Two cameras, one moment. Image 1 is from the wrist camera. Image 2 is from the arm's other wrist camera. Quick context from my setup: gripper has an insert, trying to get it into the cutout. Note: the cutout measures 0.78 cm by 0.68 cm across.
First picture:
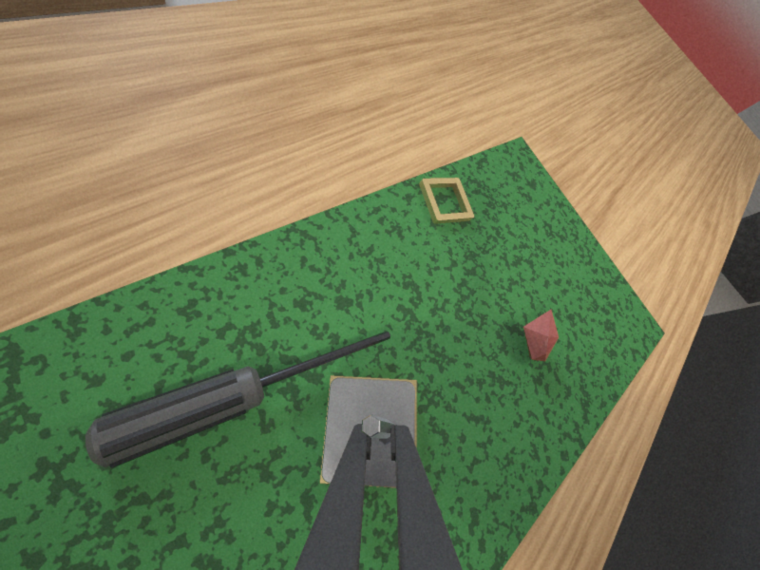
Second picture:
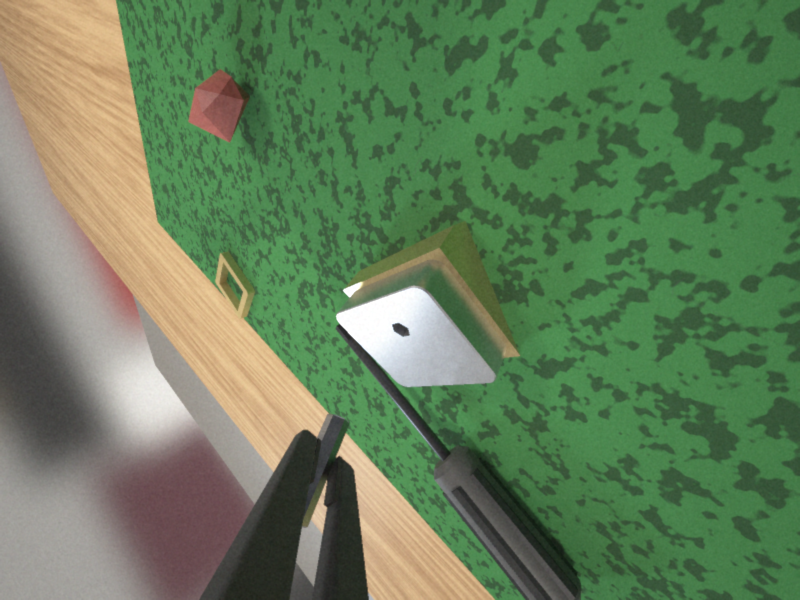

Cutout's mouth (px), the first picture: (385, 436)
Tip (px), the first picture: (387, 428)
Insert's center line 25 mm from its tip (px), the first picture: (373, 426)
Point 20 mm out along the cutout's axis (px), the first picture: (386, 439)
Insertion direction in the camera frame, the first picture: [0.02, 0.38, 0.93]
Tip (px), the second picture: (338, 417)
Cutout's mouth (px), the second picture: (400, 329)
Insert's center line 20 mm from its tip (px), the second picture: (309, 487)
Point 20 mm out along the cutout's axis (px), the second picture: (373, 374)
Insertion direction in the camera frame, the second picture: [0.45, -0.67, 0.59]
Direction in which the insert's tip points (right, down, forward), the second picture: [0.34, -0.81, 0.48]
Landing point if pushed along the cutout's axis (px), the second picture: (392, 332)
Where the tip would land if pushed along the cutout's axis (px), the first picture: (385, 426)

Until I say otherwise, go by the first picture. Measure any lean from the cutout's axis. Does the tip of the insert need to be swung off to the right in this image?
No.

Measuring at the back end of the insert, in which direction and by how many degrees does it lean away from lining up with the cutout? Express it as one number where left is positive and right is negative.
+12°

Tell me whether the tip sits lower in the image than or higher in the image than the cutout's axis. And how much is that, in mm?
Higher, 4.8 mm

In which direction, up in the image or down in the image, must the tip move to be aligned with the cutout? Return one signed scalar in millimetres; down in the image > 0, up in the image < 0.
4.8

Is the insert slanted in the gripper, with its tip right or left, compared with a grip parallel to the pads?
Right

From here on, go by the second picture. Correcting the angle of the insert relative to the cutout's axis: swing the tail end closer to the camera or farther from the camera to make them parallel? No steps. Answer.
Closer

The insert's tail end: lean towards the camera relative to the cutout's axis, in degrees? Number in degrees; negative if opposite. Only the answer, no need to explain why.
-8
